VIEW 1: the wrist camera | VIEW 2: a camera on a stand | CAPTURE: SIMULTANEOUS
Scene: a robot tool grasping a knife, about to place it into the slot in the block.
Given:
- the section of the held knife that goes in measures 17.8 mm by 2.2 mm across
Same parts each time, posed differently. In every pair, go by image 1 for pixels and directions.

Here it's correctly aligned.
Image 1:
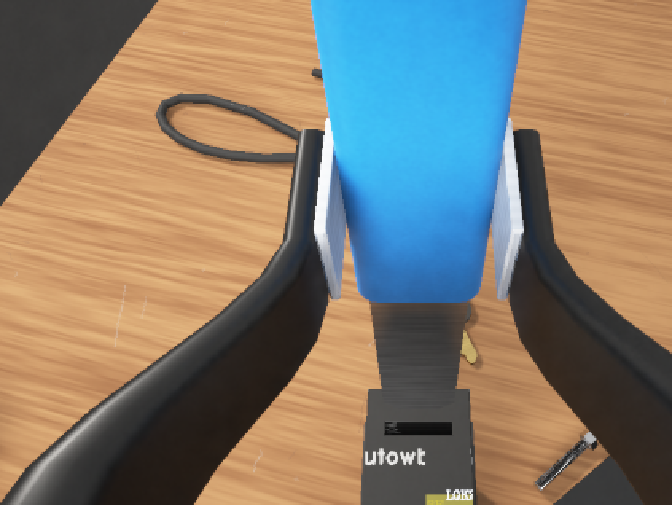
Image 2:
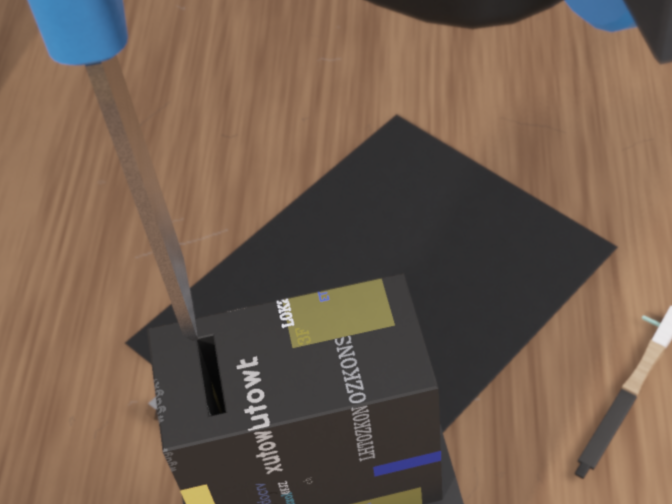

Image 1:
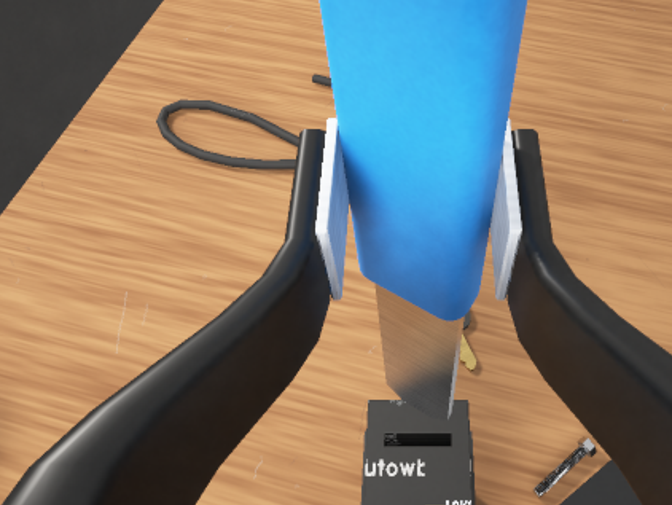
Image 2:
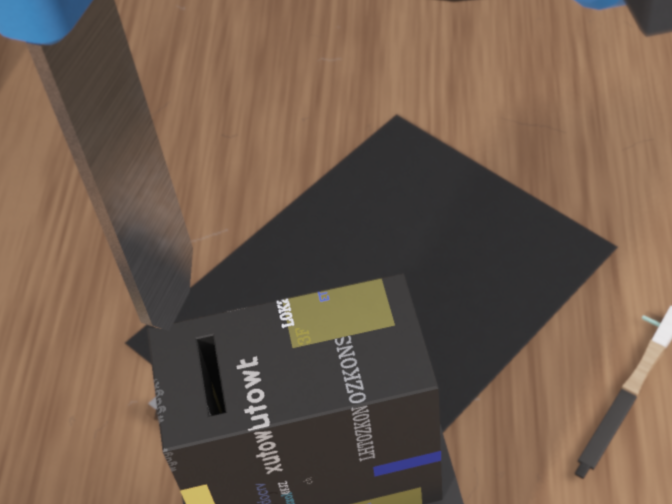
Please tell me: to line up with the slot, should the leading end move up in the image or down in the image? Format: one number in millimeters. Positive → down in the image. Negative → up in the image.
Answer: +2.0

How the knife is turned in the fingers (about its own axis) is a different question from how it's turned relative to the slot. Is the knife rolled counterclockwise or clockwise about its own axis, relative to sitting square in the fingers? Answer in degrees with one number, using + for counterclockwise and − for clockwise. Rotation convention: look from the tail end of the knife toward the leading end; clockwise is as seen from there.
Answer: -31

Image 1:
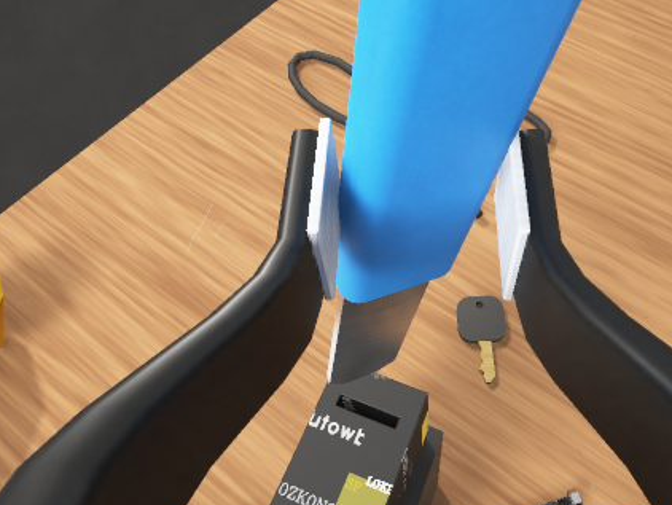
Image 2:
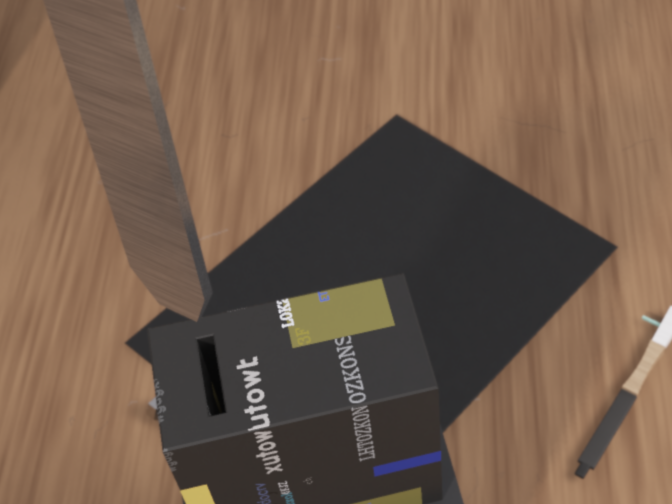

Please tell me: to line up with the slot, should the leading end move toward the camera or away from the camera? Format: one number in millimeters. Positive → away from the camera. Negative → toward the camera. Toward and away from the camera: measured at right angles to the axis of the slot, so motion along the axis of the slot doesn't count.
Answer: -1.9

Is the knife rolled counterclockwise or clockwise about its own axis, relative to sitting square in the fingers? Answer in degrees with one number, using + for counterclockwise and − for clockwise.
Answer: +22

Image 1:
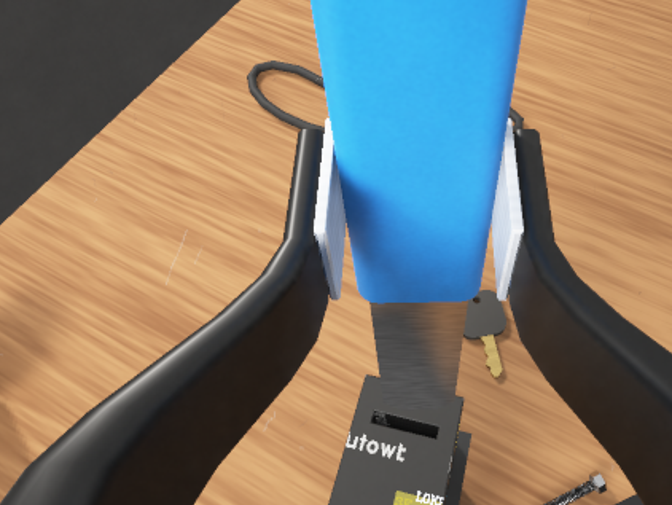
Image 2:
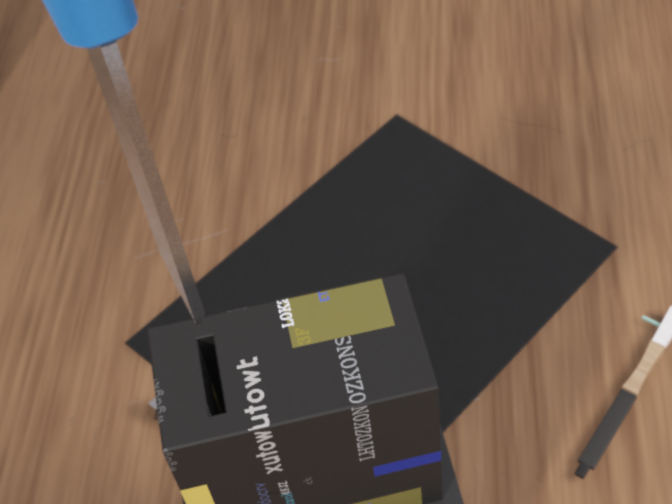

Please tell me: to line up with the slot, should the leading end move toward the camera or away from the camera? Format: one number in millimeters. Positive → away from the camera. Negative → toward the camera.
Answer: +1.0

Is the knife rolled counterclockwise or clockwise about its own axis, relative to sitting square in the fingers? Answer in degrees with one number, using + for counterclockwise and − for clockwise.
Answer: +1
